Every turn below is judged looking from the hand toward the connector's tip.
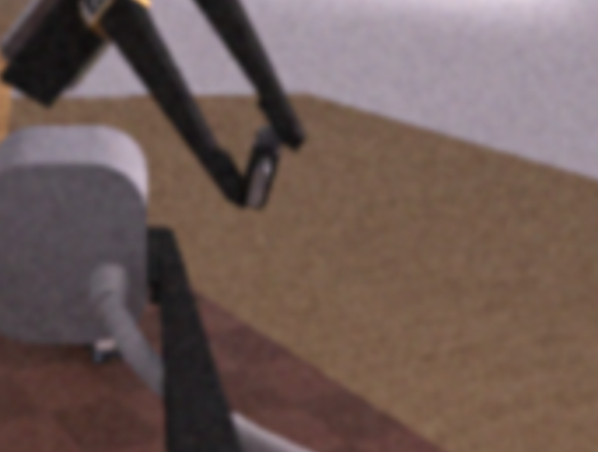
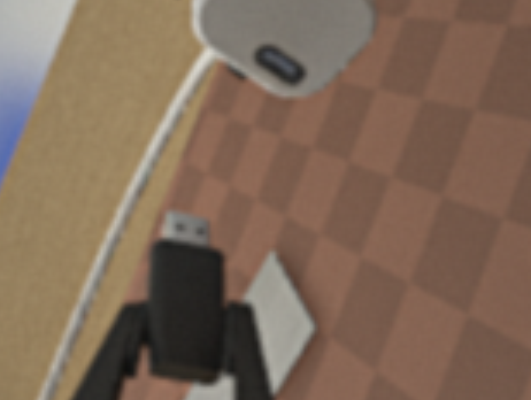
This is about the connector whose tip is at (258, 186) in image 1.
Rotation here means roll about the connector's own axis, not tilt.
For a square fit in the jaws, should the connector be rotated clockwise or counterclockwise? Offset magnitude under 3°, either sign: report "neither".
Counterclockwise
